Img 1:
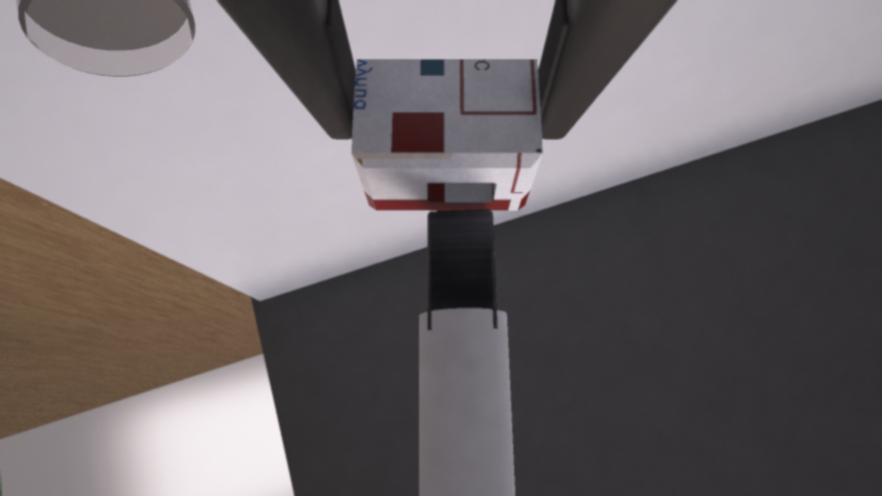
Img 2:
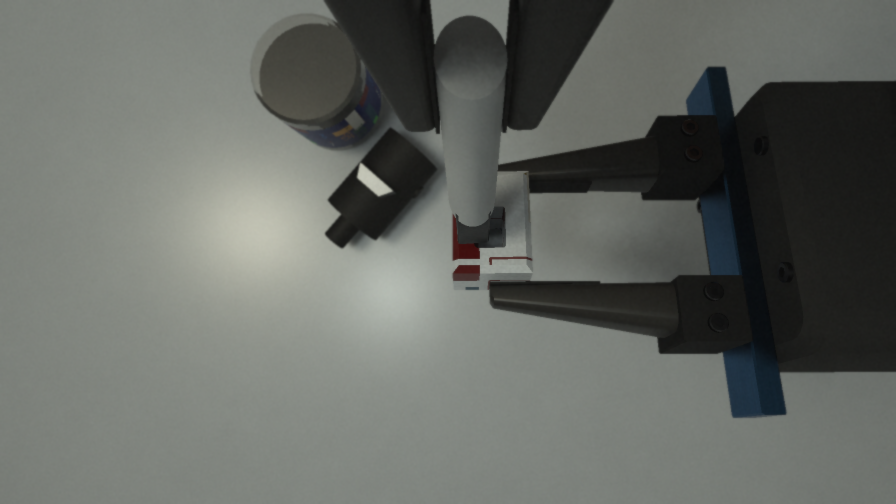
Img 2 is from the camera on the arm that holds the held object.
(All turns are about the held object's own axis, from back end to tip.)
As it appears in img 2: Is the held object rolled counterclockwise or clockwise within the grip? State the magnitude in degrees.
3° counterclockwise
